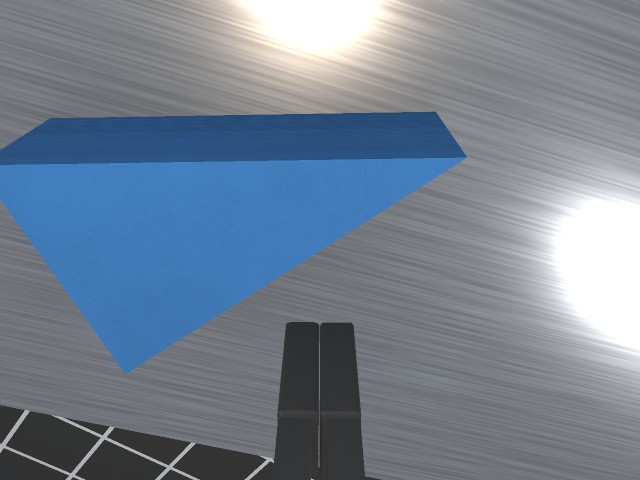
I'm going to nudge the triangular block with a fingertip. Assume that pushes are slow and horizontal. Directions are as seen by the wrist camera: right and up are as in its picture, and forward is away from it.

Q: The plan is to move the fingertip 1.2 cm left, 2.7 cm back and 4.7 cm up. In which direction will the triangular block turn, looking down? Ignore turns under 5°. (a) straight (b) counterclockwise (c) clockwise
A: b

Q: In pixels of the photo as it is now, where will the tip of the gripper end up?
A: [256, 139]

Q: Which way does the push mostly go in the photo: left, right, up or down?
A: up

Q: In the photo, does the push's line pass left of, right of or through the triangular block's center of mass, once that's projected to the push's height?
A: Right of it

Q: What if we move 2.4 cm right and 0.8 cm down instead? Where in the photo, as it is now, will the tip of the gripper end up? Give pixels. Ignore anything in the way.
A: [418, 383]
